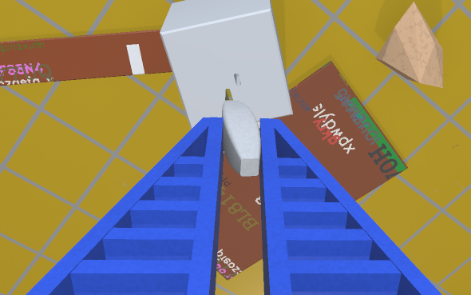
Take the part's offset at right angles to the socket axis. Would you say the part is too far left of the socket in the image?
Yes

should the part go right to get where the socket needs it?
yes

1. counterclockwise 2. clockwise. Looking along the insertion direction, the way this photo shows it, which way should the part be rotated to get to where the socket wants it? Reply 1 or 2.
1

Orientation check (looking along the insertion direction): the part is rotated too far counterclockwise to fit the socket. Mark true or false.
False

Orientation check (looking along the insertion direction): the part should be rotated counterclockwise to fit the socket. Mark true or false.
True

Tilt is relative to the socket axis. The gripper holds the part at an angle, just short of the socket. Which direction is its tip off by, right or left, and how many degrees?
Left, 9 degrees

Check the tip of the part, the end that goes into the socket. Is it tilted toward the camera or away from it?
Toward the camera

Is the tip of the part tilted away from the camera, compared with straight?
No

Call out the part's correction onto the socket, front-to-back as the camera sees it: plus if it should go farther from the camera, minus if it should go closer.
+7.2 mm

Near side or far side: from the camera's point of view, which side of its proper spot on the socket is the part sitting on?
Near side

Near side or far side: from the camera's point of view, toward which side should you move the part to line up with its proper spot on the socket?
Far side
